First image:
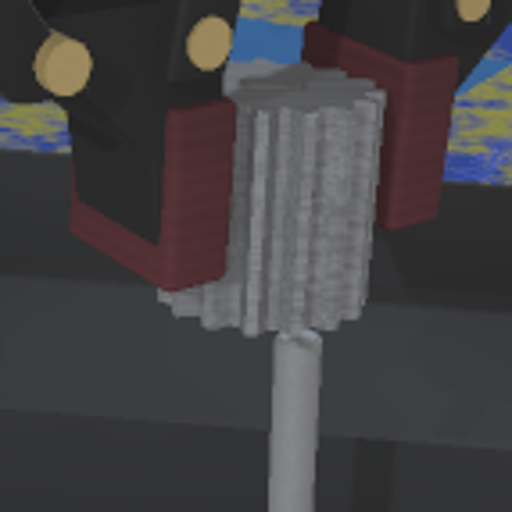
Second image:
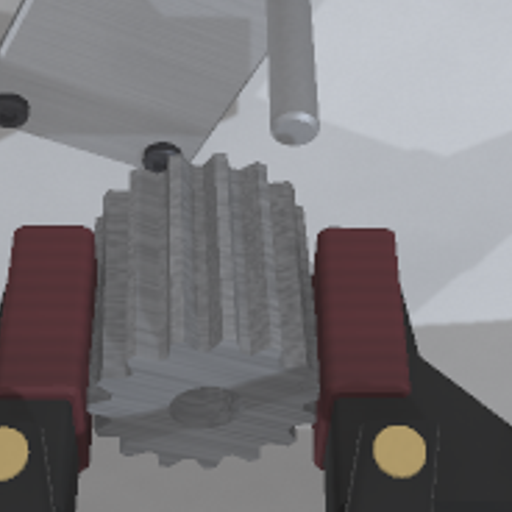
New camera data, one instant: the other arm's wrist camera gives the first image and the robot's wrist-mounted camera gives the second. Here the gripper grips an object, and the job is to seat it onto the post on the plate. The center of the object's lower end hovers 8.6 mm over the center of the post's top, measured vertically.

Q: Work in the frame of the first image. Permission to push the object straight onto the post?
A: No. Shift the object 4.3 mm to the right and 10.5 mm further from the camera. Then push it straight on.
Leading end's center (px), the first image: (261, 298)
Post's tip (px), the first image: (298, 334)
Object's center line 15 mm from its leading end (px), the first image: (269, 159)
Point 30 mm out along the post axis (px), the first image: (311, 71)
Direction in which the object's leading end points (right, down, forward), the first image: [-0.06, 0.85, 0.52]
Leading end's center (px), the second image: (200, 222)
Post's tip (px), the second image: (295, 133)
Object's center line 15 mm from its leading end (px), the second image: (204, 340)
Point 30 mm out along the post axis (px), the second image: (307, 369)
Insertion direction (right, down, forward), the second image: [-0.05, -0.68, 0.73]
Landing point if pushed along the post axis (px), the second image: (201, 162)
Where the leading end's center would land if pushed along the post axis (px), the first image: (258, 371)
